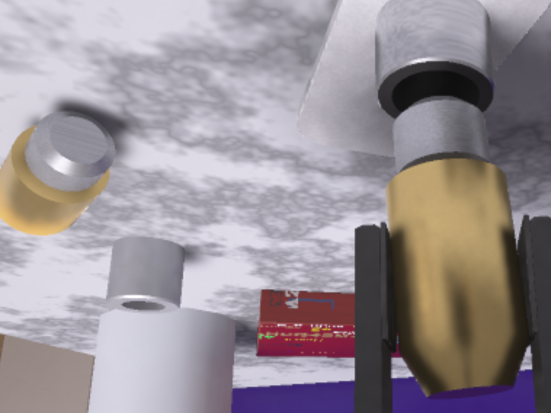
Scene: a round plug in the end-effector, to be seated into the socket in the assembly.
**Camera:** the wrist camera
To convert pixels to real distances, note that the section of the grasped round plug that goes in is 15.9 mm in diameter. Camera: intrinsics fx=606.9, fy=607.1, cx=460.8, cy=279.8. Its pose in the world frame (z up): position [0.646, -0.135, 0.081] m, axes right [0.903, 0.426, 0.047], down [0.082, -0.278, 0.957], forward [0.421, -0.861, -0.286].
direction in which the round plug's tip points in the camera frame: [-0.11, -0.95, 0.29]

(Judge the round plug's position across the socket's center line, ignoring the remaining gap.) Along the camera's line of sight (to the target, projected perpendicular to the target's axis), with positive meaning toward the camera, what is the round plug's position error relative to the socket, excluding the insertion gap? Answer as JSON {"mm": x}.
{"mm": 5.4}

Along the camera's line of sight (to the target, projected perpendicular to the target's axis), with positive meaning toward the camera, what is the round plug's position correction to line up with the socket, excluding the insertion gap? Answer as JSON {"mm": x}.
{"mm": -5.4}
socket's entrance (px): (435, 97)

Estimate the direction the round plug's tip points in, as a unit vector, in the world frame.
[-0.06, -0.03, -1.00]

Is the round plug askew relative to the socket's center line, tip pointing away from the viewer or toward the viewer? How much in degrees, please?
0°

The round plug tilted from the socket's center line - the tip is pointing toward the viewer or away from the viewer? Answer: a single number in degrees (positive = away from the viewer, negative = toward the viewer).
0
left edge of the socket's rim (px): (391, 98)
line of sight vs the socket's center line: 57°
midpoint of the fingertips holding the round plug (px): (455, 232)
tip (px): (437, 114)
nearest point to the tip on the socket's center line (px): (437, 131)

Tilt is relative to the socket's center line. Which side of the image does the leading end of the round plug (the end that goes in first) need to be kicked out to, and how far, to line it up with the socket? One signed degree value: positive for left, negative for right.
-4°

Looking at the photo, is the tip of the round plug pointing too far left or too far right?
It's pointing too far left.

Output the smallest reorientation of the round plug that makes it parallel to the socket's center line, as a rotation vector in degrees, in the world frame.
[2, -3, 0]
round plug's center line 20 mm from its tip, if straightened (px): (442, 222)

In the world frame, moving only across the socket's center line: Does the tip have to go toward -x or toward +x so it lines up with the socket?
+x
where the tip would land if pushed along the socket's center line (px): (436, 79)
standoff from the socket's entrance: 7.0 mm
